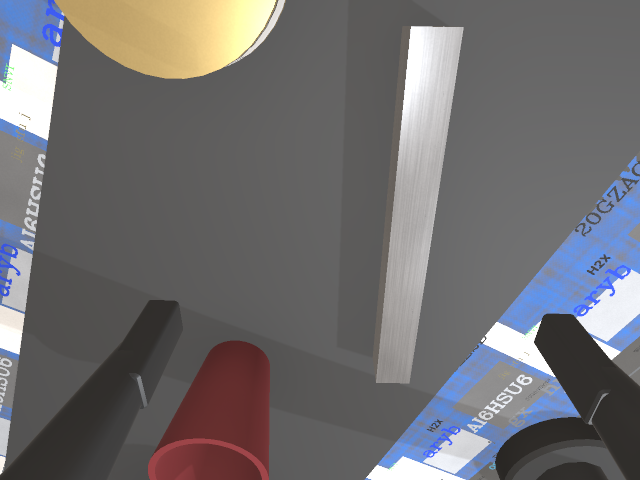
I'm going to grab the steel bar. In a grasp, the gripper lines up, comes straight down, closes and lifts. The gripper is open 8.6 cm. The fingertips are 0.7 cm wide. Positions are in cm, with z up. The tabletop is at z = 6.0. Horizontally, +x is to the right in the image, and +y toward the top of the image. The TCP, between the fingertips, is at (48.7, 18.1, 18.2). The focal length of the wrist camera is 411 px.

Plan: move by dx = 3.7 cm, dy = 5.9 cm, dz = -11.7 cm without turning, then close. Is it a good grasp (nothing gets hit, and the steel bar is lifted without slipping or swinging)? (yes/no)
no

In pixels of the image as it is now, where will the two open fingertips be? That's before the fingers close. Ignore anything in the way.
(332, 31) and (535, 37)

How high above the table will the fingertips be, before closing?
0.5 cm

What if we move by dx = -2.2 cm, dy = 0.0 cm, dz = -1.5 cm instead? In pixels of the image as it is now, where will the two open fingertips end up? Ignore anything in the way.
(119, 280) and (432, 290)

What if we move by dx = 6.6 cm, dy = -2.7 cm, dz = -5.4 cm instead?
(406, 283) and (629, 290)
